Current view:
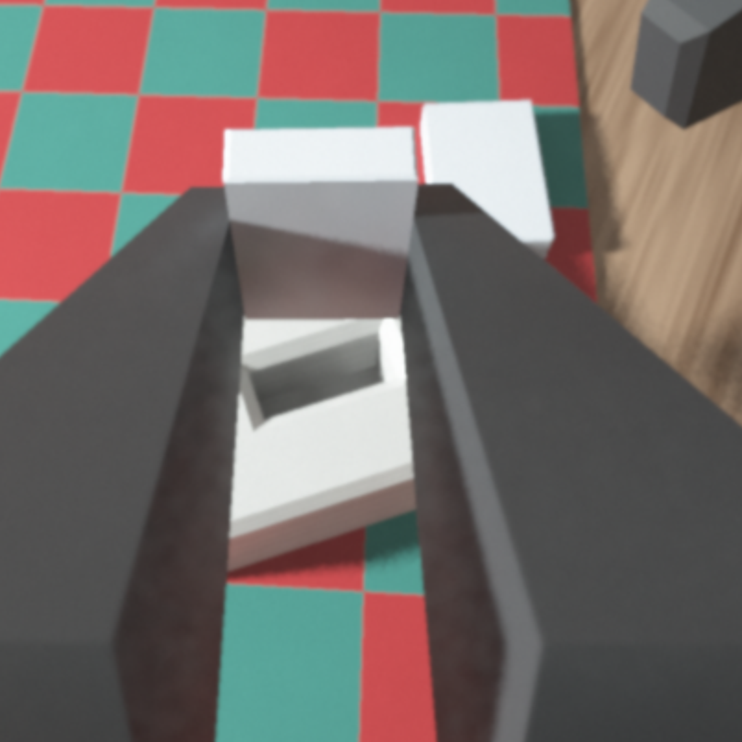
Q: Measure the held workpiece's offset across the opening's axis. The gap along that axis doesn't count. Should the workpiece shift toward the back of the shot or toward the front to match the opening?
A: Toward the front
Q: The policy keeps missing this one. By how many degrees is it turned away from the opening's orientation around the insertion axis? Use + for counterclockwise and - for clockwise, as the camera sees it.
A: -18°
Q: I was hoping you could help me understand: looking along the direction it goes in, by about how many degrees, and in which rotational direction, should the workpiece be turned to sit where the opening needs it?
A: 18° counterclockwise
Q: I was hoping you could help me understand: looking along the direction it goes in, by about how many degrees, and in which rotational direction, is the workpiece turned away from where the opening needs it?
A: 18° clockwise
